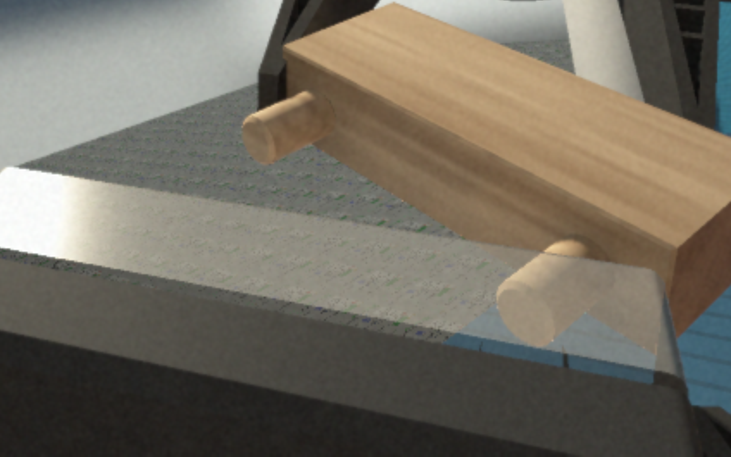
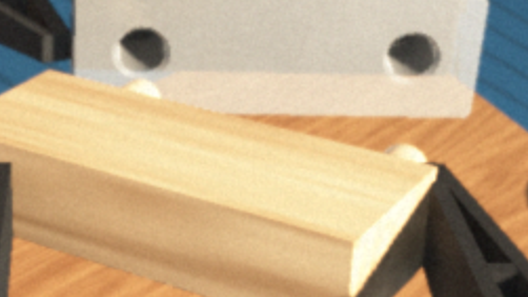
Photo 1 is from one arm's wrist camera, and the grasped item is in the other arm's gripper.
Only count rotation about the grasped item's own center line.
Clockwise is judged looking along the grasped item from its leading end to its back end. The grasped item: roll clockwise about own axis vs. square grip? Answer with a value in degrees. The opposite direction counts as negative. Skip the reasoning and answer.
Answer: -1
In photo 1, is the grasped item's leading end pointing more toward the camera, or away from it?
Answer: toward
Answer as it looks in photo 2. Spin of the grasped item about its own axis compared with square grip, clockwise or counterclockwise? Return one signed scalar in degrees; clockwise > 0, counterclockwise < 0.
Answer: 1
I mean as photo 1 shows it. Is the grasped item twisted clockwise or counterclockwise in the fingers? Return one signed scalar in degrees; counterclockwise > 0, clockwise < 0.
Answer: 1
